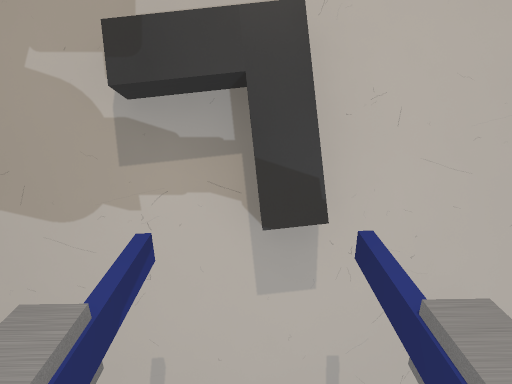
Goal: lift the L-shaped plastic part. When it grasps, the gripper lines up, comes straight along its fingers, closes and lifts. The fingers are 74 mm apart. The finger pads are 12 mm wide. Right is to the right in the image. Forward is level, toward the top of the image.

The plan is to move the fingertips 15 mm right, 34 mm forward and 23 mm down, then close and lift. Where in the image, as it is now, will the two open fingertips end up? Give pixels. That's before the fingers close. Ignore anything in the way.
(205, 159) and (373, 157)

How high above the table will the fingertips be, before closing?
13 mm

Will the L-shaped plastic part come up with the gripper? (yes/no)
yes
